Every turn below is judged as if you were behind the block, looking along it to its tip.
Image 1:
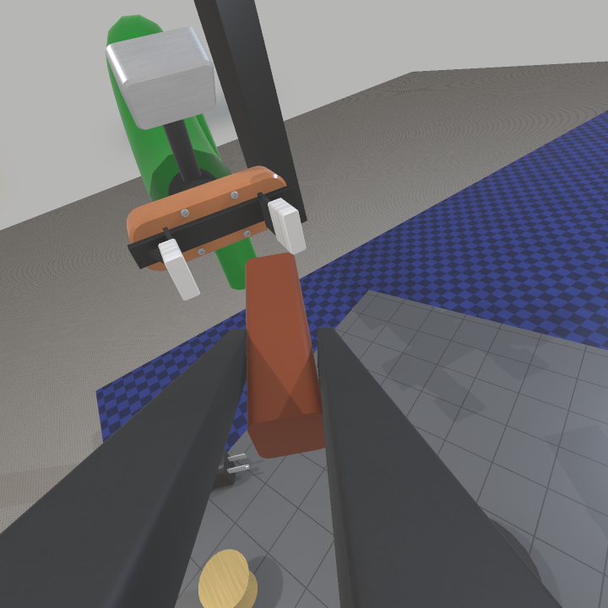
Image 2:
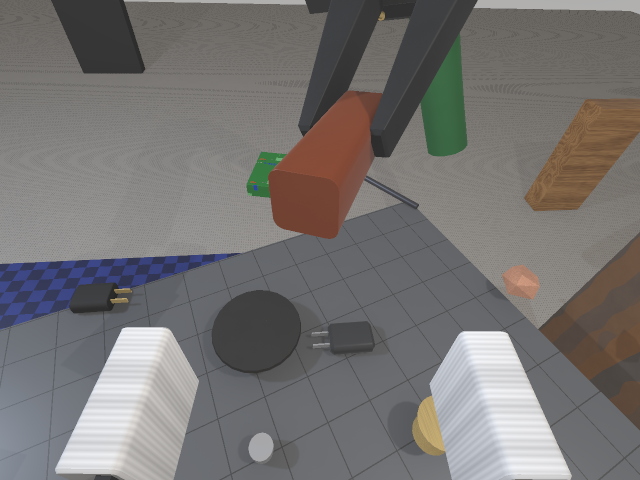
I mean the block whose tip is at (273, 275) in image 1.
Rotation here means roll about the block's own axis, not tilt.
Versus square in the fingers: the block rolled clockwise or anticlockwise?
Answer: Anticlockwise
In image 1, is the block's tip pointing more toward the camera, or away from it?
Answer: Away
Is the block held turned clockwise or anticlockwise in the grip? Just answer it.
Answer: Anticlockwise
